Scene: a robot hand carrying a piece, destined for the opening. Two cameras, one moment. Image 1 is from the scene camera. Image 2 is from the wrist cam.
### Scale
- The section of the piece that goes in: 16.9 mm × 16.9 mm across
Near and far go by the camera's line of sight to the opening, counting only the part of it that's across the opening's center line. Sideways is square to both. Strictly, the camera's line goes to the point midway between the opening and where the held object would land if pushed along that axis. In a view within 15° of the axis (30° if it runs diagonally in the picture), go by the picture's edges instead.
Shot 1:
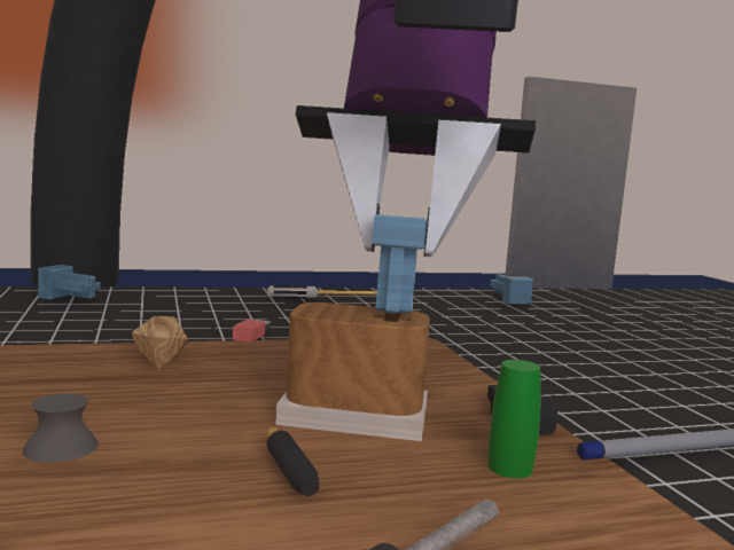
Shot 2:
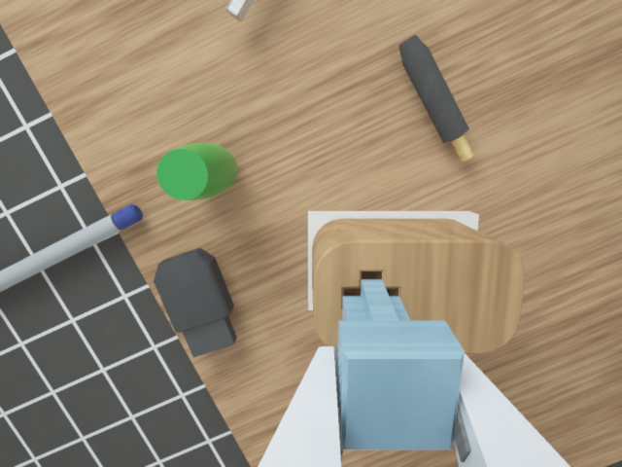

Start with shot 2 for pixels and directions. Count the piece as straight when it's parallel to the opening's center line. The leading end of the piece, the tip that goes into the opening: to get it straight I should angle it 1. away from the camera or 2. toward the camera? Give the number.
1
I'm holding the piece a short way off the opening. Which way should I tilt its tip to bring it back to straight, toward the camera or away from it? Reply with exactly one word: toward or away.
away
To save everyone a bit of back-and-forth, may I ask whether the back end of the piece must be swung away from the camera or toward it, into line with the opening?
Toward
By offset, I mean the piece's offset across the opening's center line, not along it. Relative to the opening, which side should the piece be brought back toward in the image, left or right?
Right
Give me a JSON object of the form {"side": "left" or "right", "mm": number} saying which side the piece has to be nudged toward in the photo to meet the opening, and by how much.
{"side": "right", "mm": 1}
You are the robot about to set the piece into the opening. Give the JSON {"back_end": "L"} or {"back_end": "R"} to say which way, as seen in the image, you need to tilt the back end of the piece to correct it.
{"back_end": "R"}
